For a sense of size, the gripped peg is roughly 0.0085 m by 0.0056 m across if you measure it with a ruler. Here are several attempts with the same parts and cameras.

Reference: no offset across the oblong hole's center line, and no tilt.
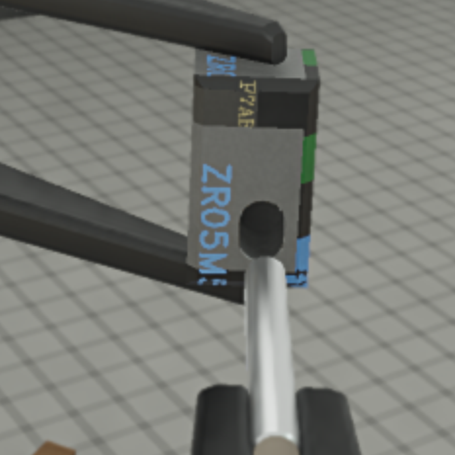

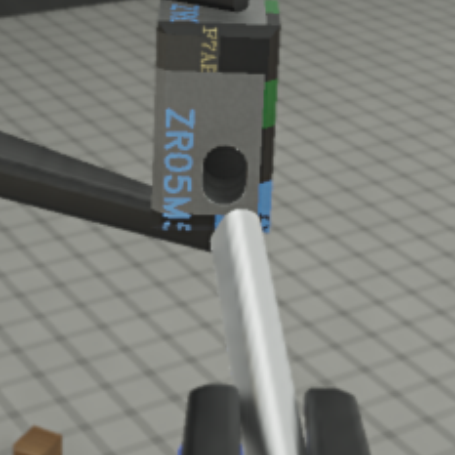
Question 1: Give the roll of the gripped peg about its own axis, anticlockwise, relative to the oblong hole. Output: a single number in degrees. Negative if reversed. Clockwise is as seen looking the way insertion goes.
-23
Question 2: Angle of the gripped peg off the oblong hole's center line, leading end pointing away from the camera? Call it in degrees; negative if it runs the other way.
-18
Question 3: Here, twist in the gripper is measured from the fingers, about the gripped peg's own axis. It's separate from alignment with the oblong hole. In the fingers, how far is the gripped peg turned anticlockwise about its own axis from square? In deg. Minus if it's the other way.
-24
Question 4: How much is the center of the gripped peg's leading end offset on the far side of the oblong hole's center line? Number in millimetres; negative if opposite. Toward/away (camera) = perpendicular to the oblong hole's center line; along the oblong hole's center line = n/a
-2
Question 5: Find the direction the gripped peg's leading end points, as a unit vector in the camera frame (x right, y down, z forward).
[-0.12, -0.54, 0.83]

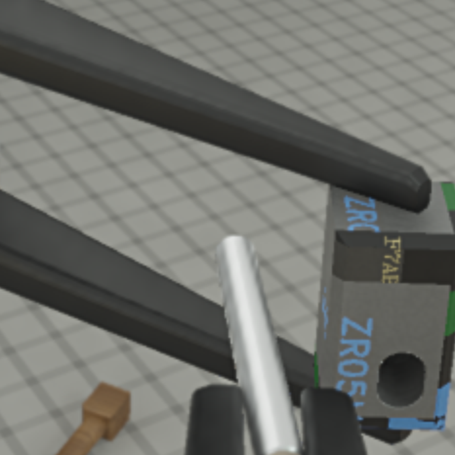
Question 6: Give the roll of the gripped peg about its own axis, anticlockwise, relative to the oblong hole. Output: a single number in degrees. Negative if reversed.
9
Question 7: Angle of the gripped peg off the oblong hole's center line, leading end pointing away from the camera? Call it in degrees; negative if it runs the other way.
-1
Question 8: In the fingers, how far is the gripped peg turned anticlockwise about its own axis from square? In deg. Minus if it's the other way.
9
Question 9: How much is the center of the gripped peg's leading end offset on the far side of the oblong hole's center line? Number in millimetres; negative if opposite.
-23
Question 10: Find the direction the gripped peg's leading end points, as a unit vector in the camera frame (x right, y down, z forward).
[-0.12, -0.39, 0.91]
